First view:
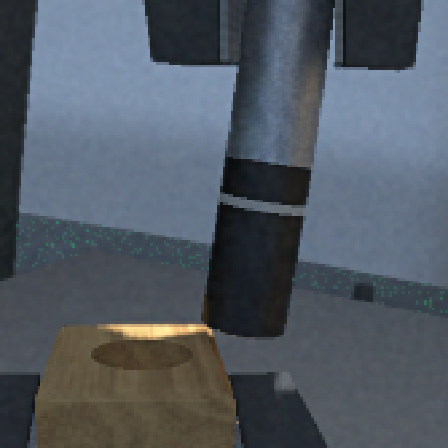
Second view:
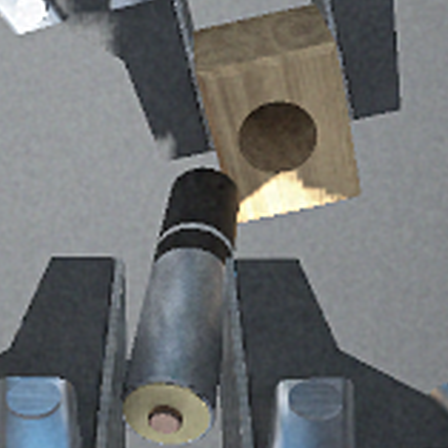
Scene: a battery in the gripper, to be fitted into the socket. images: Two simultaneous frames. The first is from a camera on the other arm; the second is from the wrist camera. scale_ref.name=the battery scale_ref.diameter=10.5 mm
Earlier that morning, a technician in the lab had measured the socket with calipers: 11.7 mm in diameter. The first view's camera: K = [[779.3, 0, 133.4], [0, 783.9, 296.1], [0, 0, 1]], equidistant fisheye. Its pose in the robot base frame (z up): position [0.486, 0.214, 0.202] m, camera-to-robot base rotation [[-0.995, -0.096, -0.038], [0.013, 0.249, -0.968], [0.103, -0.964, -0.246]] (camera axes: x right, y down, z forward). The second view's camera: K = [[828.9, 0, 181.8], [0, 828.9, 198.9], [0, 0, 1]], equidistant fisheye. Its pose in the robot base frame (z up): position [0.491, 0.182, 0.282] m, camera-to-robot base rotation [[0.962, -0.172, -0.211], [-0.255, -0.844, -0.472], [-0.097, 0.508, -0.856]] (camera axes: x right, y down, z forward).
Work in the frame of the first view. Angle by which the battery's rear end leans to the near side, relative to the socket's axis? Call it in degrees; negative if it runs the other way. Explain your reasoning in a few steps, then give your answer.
If it were straight, the battery would be seen about 74° from end-on
It's seen about 76° from end-on
Its rear end leans 76 - 74 = 2° to the far side, so its tip points to the near side
Answer: -2
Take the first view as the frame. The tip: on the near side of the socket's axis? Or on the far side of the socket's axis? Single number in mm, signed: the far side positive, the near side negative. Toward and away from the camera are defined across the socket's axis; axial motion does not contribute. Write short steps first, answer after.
The first view: tip at (242, 327), socket at (141, 353)
The second view: tip at (205, 196), socket at (277, 138)
Let g be the gap along the axis, d the offset away from the first view's camera, and s the offset to the right in the first view
s ≈ 11.9 mm
In the first view it looks 3.2 mm out along the axis: 0.95 g + 0.3 d - 0.02 s = 3.2
In the second view it looks 5.8 mm out along the axis: 0.45 g + 0.89 d - 0.1 s = 5.8
Solving: g = 1.4 mm, d = 7.2 mm
Answer: 7.2
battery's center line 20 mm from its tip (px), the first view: (268, 164)
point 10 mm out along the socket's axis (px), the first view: (142, 267)
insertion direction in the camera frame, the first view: [0.00, 0.97, 0.23]
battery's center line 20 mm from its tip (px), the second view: (190, 278)
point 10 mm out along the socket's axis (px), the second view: (285, 170)
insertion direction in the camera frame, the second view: [-0.01, -0.50, 0.86]
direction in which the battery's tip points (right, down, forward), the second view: [0.12, -0.53, 0.84]
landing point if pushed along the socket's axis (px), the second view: (205, 192)
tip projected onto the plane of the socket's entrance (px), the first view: (242, 337)
